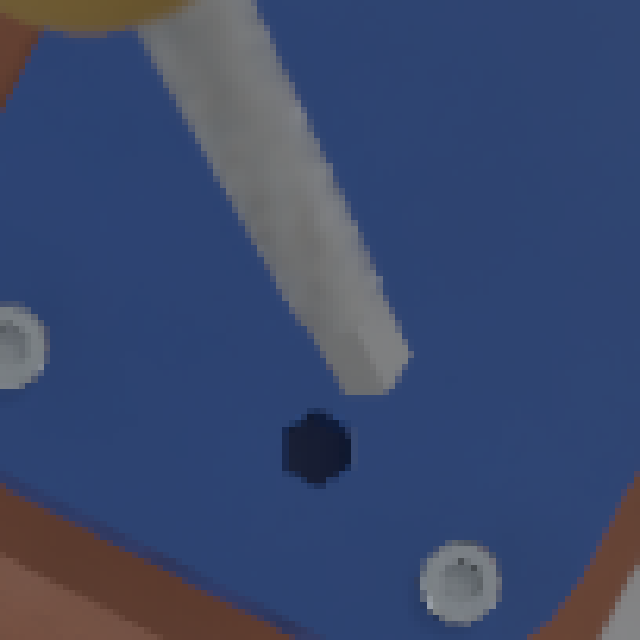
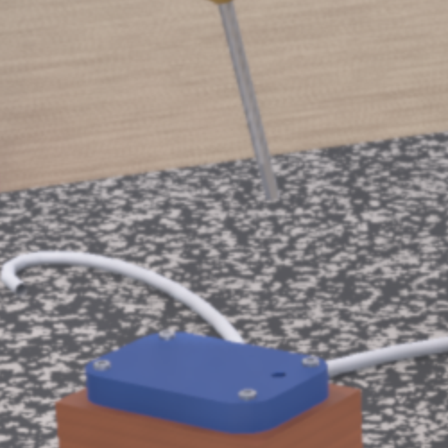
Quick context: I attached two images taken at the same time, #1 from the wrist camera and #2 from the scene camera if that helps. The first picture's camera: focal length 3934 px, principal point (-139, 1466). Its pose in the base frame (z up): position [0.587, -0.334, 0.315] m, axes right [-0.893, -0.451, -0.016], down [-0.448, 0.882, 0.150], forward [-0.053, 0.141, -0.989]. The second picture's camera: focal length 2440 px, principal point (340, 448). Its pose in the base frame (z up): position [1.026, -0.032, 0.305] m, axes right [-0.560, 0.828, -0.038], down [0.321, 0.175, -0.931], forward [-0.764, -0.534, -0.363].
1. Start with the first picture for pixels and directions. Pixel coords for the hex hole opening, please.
(317, 448)
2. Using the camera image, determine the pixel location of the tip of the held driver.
(368, 358)
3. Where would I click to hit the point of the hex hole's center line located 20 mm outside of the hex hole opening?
(360, 401)
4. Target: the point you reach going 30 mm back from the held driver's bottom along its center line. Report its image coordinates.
(247, 119)
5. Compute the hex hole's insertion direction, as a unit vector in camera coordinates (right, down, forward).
[0.02, -0.15, 0.99]
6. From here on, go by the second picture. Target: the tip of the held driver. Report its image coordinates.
(272, 197)
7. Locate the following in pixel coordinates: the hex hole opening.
(278, 374)
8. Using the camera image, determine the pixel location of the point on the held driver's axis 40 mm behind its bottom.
(235, 43)
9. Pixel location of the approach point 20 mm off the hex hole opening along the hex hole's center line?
(274, 295)
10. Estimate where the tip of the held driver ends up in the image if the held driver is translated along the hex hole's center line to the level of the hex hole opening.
(281, 378)
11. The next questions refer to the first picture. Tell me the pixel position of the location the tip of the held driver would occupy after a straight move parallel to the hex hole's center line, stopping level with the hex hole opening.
(271, 471)
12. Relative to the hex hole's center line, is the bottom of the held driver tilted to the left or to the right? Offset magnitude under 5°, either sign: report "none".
right
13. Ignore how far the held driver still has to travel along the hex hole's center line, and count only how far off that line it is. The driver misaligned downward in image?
Yes
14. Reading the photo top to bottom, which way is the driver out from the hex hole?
Toward the bottom
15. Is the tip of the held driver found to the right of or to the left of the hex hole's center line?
left
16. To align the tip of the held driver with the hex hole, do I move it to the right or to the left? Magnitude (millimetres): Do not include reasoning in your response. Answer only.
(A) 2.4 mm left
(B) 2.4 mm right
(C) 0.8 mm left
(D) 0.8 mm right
B
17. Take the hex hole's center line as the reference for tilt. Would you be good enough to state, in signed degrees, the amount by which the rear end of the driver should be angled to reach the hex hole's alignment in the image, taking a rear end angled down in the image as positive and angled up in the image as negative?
+8°
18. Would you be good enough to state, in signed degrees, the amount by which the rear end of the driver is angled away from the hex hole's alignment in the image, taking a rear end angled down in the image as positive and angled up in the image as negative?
-8°
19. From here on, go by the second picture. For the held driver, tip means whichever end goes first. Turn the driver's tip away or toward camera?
toward
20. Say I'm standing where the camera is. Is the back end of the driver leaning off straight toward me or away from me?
Toward
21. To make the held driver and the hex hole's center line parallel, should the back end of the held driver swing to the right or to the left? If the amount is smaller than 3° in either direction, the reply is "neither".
right
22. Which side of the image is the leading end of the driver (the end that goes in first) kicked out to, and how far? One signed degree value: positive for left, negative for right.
-10°
